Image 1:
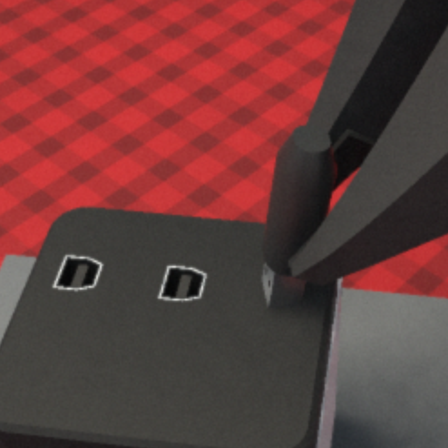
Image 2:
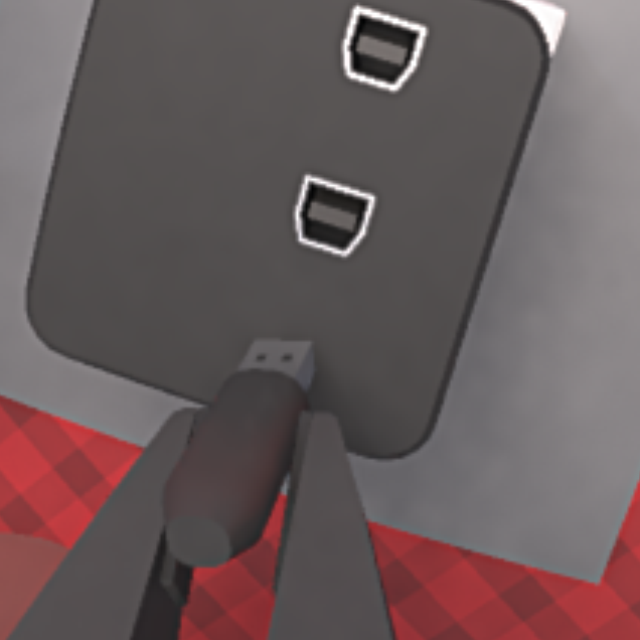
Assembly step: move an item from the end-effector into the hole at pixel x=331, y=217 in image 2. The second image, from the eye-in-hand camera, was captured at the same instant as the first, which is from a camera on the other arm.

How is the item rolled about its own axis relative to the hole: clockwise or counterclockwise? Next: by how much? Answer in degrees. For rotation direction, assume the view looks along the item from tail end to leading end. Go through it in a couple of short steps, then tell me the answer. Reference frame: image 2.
Across its leading end, its midline runs from (258, 363) to (314, 364)
Matched to the hole, that would run from (258, 354) to (314, 372)
So it's rolled about 19° counterclockwise
Answer: counterclockwise, 19°

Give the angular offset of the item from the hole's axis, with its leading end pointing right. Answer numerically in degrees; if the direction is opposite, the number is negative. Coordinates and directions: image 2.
3

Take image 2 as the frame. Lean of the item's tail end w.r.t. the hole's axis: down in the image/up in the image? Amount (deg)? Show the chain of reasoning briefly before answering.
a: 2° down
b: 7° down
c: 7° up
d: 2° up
Leading end at (286, 363)
30 mm back along its center line: (229, 477)
If it were straight, that would be at (237, 448)
The difference has a component of 31.2 px down in the image
At about 8.07 px/mm, that's 31.2 / 8.07 = 3.9 mm
Its tail end leans asin(3.9 / 30) = 7° that way, so its leading end points up in the image
Answer: b

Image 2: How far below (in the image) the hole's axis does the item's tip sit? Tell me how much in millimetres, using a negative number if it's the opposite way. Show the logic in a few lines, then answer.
Leading end at (286, 363), hole at (331, 217)
Gap along the axis ≈ 0.7 mm
Pushed straight in, it lands at (287, 362)
Its miss has a component of 145.5 px down in the image
Scale that way ≈ 7.18 px/mm
Offset = 145.5 / 7.18 = 20.3 mm
Answer: 20.3
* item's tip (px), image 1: (281, 293)
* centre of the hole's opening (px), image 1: (183, 283)
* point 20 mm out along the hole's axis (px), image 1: (174, 217)
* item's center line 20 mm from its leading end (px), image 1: (294, 228)
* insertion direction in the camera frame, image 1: [0.00, 0.65, 0.76]
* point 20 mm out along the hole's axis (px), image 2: (305, 252)
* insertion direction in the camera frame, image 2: [-0.01, -0.15, 0.99]
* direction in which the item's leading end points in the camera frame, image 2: [0.03, -0.28, 0.96]
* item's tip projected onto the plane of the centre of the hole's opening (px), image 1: (281, 295)

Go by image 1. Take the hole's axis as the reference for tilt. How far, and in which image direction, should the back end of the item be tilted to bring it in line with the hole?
8° to the left

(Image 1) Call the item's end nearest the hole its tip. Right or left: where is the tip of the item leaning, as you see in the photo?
left
